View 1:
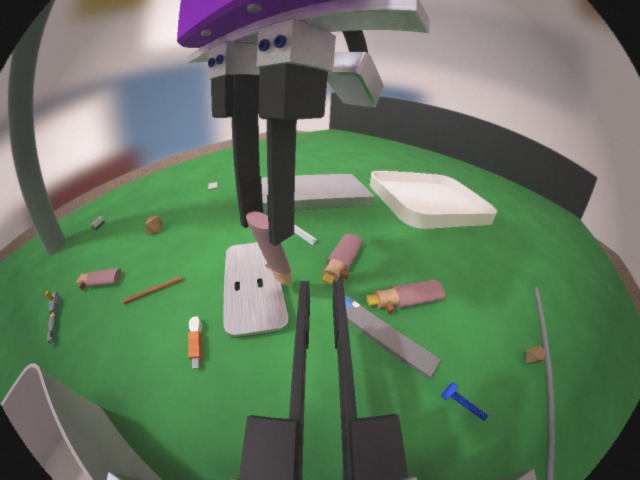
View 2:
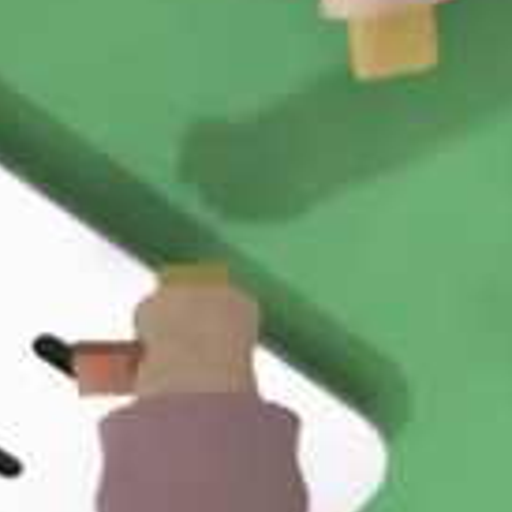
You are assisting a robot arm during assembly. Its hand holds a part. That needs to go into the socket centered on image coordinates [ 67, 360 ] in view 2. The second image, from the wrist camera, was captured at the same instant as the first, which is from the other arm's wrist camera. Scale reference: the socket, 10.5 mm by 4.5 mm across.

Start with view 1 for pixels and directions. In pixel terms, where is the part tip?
[285, 281]
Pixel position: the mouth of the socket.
[260, 282]
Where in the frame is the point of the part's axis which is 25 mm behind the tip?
[277, 264]
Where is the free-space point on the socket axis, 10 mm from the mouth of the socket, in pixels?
[258, 273]
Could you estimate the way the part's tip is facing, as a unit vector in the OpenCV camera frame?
[0.09, 0.63, 0.77]
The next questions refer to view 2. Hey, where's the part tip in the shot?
[193, 274]
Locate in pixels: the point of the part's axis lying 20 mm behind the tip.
[198, 399]
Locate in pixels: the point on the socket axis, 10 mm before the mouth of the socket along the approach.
[58, 401]
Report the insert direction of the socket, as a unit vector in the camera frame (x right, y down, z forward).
[0.02, -0.54, 0.84]
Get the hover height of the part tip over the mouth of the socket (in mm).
1.9
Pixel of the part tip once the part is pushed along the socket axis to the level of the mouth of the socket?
[193, 267]
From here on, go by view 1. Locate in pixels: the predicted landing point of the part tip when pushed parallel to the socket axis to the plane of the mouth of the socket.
[285, 283]
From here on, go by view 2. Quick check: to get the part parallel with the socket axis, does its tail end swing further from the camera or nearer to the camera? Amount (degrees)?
16° nearer
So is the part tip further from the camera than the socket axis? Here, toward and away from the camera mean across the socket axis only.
no
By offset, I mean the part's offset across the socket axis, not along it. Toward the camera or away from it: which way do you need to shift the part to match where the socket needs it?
Away
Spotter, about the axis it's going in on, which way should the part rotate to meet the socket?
Clockwise
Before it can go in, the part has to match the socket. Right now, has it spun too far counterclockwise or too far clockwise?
counterclockwise
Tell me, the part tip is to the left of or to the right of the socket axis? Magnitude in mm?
13.6 mm right
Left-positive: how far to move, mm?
13.6 mm
